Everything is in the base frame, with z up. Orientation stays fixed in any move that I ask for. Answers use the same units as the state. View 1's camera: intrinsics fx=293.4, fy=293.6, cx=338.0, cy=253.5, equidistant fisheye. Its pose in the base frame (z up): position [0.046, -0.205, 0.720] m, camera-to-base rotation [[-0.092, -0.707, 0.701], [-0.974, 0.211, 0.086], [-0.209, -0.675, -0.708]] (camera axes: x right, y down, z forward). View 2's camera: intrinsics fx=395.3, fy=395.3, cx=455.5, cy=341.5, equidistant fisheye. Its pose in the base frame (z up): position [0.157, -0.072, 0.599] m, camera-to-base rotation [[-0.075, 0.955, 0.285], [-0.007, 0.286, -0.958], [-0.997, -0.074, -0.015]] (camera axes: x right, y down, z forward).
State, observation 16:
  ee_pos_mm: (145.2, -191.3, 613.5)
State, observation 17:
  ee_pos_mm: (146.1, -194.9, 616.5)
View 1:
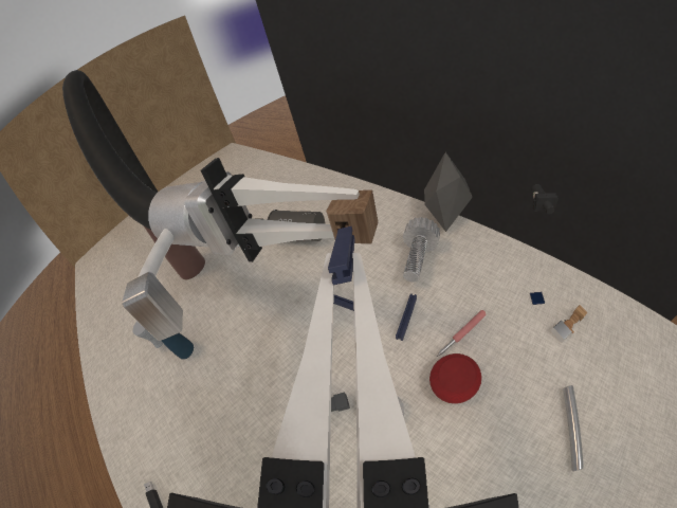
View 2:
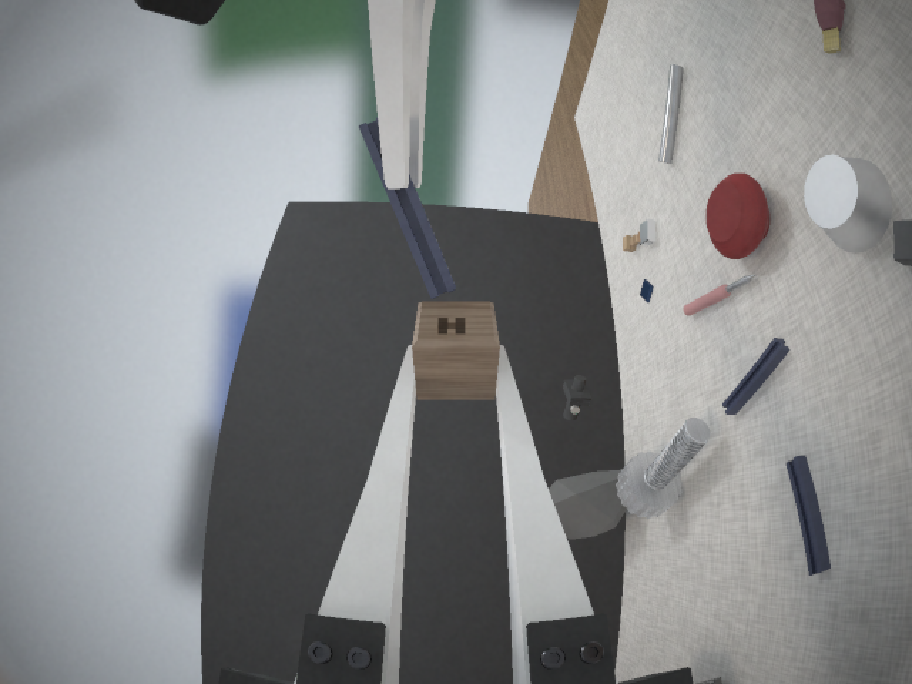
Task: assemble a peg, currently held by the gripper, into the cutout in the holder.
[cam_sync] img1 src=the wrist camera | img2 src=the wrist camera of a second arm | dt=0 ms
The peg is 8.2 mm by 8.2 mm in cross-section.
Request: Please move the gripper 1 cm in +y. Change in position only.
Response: (0.0, 10.0, 0.0)

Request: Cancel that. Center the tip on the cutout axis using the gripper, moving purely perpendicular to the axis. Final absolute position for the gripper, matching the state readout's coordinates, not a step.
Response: (148.0, -189.5, 613.8)
